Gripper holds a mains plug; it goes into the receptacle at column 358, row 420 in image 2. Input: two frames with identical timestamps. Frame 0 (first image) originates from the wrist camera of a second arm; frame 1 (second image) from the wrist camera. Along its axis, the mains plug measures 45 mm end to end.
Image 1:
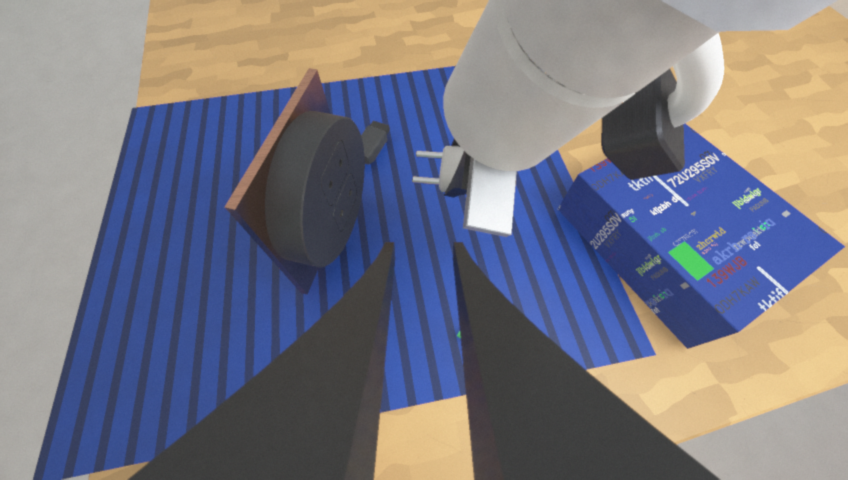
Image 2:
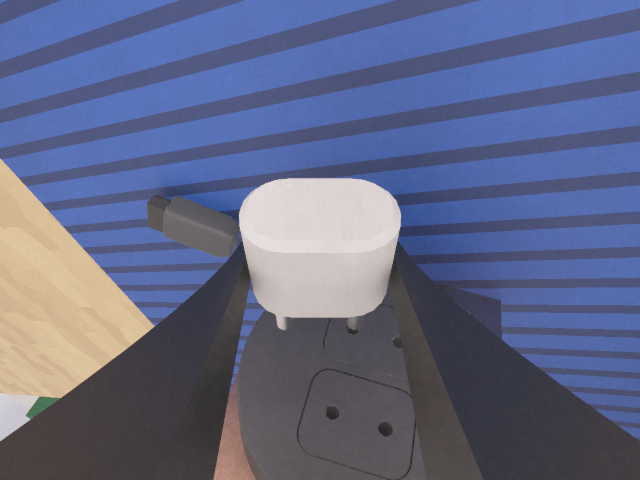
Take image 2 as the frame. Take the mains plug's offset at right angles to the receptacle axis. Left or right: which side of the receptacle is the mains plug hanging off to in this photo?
left
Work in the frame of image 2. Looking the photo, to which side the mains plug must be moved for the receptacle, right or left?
Right
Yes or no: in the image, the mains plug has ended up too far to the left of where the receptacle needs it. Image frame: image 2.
Yes
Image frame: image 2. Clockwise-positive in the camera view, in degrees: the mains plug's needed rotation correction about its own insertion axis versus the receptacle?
15°
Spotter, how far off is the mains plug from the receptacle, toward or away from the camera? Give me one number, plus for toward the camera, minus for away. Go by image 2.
-1 mm
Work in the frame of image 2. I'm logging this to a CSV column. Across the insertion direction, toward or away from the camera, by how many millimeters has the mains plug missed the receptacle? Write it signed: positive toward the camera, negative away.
-1
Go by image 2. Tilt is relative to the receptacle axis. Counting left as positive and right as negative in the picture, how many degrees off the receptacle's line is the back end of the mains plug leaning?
5°
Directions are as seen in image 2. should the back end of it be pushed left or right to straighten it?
right
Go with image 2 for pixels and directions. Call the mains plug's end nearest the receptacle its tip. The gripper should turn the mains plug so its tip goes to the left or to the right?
So the tip goes to the left.
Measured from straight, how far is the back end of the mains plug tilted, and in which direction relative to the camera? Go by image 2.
4°, toward the camera
